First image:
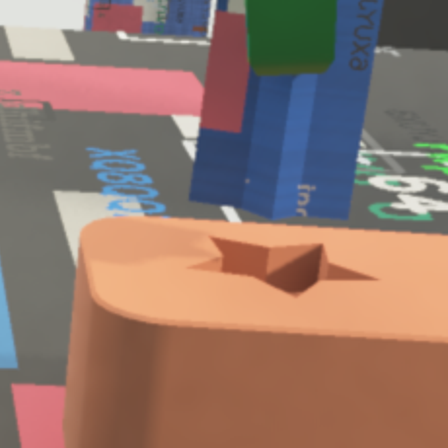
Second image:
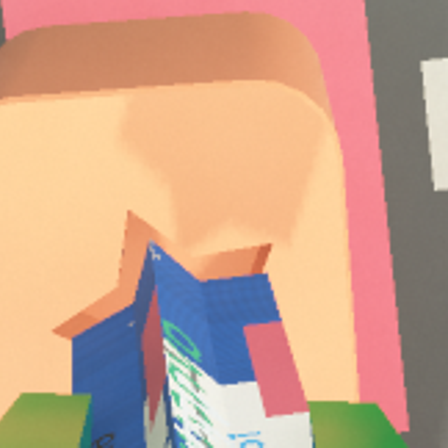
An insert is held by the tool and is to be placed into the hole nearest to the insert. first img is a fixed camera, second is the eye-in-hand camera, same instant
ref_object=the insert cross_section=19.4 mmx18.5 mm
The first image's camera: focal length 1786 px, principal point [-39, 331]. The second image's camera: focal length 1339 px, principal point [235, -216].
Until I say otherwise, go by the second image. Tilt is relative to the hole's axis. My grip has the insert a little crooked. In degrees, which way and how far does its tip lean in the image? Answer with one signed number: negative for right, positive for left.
7°
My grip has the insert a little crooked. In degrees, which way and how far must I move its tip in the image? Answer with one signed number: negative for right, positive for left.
-7°
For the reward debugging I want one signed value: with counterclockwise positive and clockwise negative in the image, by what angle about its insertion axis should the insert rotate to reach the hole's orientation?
6°
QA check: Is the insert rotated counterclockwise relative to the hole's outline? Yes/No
No
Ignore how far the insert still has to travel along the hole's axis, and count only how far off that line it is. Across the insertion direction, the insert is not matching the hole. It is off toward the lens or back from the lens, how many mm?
Toward the lens, 2 mm.
